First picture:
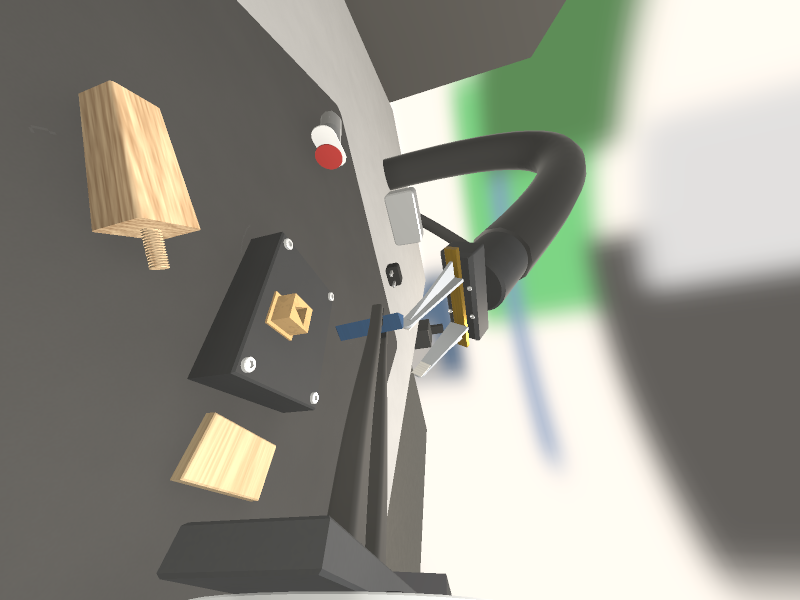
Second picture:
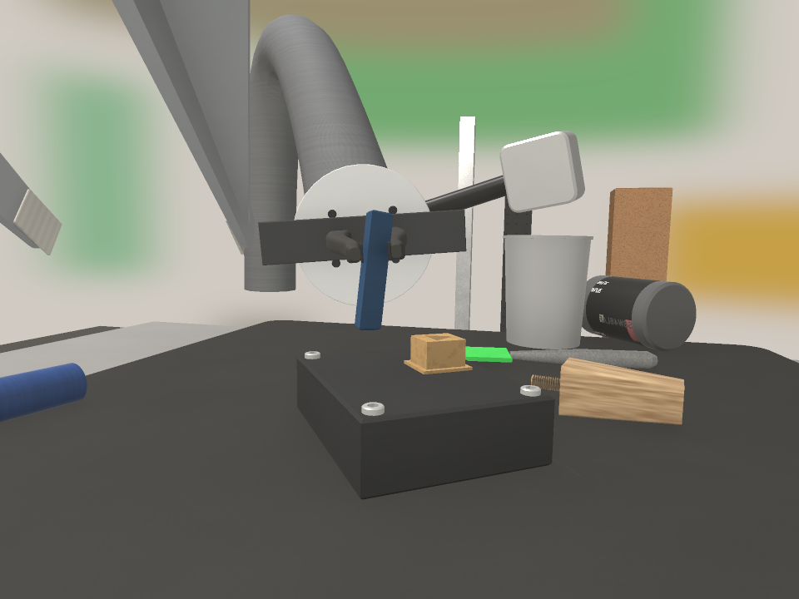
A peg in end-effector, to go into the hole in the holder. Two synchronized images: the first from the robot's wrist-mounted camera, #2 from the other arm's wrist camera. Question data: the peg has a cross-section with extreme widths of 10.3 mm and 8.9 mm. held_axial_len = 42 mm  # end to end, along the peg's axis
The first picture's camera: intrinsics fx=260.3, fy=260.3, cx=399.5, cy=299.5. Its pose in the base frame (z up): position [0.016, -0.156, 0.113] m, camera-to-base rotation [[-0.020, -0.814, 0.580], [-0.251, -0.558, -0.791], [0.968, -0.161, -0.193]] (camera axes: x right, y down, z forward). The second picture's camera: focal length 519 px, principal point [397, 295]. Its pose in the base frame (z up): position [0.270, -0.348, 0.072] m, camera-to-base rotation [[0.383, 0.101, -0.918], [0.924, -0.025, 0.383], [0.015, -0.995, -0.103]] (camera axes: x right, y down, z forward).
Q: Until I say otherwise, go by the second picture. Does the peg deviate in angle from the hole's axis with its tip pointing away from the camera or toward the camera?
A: Toward

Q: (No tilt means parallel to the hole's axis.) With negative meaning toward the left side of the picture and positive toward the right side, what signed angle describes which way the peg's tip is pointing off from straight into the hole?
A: -5°

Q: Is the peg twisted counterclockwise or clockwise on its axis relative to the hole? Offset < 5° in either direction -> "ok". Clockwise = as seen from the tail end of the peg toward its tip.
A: Clockwise

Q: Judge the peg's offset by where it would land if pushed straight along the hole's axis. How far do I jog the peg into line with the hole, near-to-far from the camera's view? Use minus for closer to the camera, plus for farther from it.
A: +17.0 mm

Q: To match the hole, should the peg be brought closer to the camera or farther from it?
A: Farther

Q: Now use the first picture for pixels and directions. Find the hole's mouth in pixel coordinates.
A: [301, 313]

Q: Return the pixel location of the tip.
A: [339, 331]

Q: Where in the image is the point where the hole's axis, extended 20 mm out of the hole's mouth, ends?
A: [336, 307]

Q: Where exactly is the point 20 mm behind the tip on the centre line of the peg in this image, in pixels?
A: [368, 325]

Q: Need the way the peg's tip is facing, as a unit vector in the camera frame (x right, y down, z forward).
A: [-0.94, 0.22, 0.27]

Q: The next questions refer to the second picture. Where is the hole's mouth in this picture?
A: [437, 337]

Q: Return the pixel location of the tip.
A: [364, 329]

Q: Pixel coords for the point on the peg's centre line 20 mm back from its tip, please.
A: [370, 273]

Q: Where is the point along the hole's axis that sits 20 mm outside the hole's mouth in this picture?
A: [439, 286]

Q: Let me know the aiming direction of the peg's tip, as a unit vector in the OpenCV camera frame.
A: [-0.11, 0.99, 0.07]

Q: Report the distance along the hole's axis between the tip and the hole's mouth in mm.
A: 5.7 mm

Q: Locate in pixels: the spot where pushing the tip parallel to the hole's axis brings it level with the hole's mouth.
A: [364, 344]

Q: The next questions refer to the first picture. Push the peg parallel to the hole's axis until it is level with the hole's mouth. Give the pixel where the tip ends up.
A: [331, 333]

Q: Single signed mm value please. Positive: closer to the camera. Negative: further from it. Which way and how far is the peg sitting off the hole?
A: -29.2

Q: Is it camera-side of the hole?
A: No.

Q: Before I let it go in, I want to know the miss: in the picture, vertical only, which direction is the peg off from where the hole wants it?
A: Down

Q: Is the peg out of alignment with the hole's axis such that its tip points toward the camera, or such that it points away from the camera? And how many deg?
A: 5° away

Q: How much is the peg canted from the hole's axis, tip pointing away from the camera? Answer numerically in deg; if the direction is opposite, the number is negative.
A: 5
